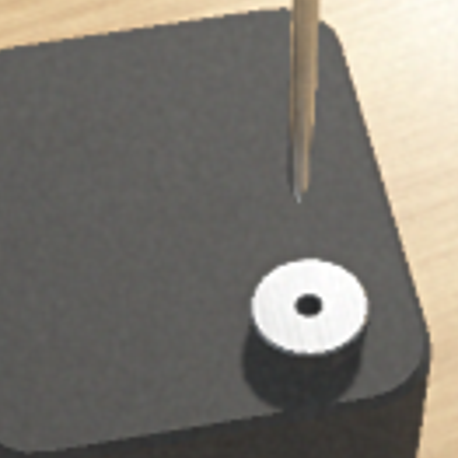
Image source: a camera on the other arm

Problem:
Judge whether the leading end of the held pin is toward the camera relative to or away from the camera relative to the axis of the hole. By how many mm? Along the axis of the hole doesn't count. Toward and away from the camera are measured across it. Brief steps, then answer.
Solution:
Tip at [297, 202], hole at [309, 305]
Gap along the axis ≈ 14.4 mm
Pushed straight in, it lands at [298, 274]
Its miss has a component of 31.1 px away from the camera
Scale that way ≈ 6.28 px/mm
Offset = 31.1 / 6.28 = 5.0 mm
Answer: away, 5.0 mm

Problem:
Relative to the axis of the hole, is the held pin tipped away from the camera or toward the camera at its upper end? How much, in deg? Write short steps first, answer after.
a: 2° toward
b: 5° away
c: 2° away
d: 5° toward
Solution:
If it were straight, the held pin would be seen about 40° from end-on
It's seen about 42° from end-on
Its upper end leans 42 - 40 = 2° away from the camera, so its tip points toward the camera
Answer: c

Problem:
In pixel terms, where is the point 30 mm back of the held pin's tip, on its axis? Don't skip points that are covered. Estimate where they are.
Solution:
[305, 1]

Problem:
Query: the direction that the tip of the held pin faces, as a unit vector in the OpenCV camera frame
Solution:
[0.00, 0.58, 0.82]

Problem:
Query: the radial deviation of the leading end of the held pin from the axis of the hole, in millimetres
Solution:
5.1 mm
